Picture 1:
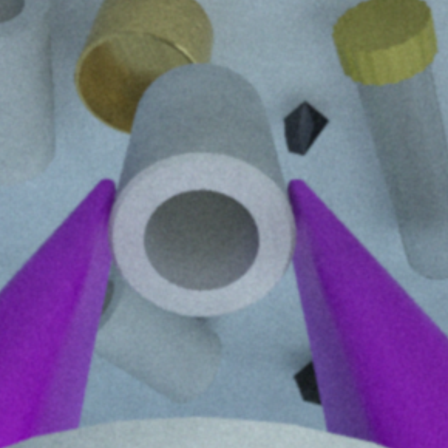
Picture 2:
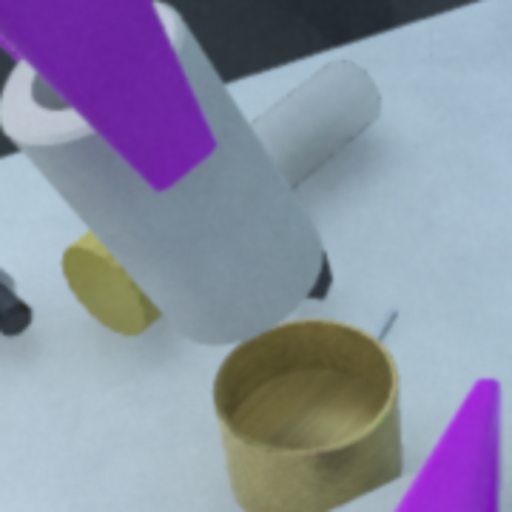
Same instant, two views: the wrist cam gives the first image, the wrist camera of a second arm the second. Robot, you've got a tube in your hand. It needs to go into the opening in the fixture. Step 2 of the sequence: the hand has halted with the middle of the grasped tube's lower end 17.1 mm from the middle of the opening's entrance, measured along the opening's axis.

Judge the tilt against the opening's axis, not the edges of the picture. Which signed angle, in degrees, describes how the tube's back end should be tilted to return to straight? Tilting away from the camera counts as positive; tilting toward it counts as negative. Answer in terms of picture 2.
+4°
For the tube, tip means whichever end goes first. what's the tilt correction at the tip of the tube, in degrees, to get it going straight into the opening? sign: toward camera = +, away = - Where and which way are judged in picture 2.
+4°
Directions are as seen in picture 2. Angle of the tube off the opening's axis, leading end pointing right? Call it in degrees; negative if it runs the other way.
20
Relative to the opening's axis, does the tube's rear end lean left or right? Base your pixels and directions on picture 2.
Left
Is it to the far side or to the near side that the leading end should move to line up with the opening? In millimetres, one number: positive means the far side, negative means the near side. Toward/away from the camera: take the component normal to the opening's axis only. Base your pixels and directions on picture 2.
-18
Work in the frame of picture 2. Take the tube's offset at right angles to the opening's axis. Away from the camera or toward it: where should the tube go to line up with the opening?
Toward it
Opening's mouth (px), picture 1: (139, 88)
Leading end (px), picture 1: (201, 127)
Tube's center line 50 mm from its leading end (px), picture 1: (201, 214)
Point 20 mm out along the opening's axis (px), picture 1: (127, 132)
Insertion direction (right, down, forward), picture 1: [0.13, -0.65, 0.75]
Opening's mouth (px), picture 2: (306, 382)
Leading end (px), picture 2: (244, 274)
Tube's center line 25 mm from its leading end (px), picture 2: (187, 198)
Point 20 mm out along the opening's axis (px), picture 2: (298, 314)
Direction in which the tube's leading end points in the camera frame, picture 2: [0.32, 0.60, 0.73]
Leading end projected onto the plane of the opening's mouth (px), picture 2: (253, 331)
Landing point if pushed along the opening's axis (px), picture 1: (206, 89)
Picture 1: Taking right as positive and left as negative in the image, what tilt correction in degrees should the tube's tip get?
2°
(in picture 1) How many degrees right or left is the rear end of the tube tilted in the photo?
2° right.
